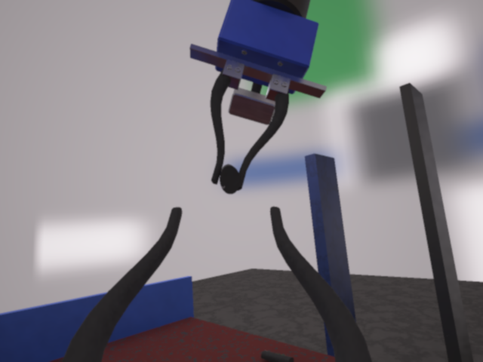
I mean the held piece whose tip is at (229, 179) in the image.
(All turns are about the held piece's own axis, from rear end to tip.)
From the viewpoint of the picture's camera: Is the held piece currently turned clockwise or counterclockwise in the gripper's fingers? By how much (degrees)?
20° counterclockwise
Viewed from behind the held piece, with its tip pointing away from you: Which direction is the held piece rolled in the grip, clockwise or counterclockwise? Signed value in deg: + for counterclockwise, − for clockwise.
-20
